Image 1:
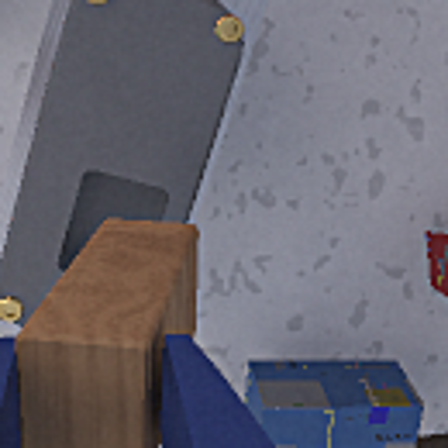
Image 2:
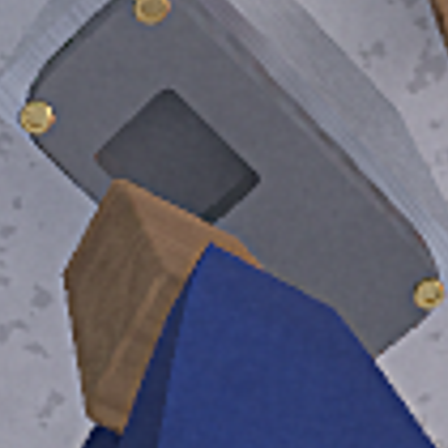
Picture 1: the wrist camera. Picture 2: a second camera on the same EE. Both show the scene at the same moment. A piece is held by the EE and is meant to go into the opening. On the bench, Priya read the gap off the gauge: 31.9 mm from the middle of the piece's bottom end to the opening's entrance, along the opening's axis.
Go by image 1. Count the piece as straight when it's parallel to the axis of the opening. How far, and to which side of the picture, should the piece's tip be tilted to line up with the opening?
12.5° to the left
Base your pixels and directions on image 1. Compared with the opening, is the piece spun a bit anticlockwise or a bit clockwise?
anticlockwise
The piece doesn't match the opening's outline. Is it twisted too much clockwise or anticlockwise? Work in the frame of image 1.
anticlockwise
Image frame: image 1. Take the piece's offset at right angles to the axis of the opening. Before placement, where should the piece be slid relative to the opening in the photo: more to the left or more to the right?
It should be slid more to the left.
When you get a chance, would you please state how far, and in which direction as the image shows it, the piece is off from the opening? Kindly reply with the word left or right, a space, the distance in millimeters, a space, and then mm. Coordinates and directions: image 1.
right 7 mm
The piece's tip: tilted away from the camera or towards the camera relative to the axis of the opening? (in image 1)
away
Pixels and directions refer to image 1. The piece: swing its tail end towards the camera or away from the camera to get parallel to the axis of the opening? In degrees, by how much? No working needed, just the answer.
5.3° away
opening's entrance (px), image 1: [112, 230]
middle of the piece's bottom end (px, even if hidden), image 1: [150, 278]
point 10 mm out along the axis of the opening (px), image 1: [114, 244]
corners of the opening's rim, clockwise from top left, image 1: [84, 167], [171, 191], [139, 290], [55, 269]
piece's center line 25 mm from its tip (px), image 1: [130, 319]
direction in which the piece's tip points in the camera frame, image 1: [0.24, -0.35, 0.91]
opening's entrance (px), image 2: [177, 168]
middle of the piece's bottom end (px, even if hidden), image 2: [152, 259]
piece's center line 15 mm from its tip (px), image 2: [162, 281]
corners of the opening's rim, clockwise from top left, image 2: [89, 157], [168, 83], [264, 179], [185, 249]
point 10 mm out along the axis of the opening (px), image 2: [175, 185]
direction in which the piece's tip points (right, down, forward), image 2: [-0.14, -0.25, 0.96]
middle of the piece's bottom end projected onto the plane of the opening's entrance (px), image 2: [159, 196]
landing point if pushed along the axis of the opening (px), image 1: [141, 230]
